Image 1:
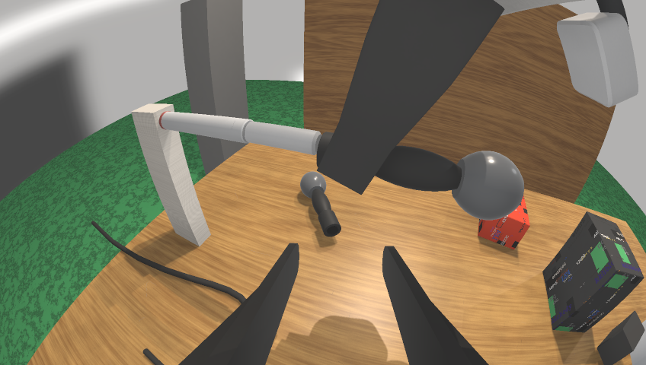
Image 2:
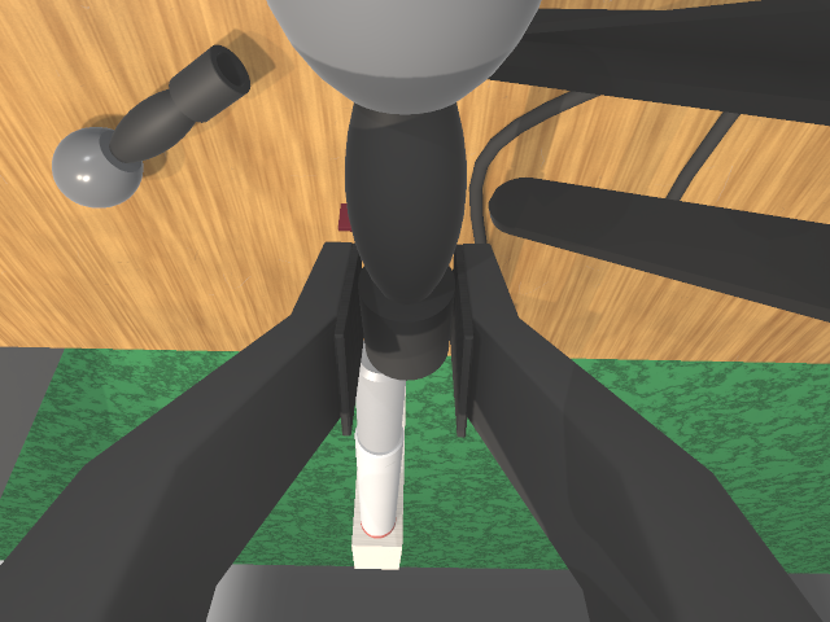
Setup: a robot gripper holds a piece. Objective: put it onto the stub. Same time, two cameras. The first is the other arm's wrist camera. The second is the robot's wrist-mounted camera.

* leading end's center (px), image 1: [322, 150]
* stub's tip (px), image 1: [319, 143]
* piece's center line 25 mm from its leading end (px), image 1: [374, 160]
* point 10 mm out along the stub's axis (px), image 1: [337, 147]
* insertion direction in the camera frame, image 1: [-0.93, -0.23, 0.28]
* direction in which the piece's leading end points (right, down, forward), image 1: [-0.95, -0.21, 0.24]
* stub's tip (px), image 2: [380, 354]
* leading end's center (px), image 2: [407, 344]
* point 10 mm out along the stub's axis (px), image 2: [381, 330]
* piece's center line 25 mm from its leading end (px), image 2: [406, 271]
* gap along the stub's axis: 4.3 mm
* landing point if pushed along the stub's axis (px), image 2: [406, 354]
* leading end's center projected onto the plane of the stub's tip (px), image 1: [314, 148]

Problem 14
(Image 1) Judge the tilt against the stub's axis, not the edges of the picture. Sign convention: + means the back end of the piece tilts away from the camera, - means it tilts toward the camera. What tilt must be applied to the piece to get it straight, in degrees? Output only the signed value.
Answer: -2.6

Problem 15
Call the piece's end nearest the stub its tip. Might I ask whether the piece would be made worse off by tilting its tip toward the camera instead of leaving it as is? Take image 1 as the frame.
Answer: Yes

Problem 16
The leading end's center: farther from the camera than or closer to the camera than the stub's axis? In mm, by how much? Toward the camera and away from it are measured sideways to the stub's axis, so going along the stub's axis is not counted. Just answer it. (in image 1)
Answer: 4.9 mm closer

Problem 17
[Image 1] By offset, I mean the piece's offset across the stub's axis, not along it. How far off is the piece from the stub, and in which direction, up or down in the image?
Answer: 3.0 mm down

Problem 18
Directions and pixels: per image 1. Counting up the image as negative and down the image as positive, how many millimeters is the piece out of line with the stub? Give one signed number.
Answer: +3.0 mm

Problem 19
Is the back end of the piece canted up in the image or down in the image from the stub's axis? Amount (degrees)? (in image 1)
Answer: 1.2 degrees up
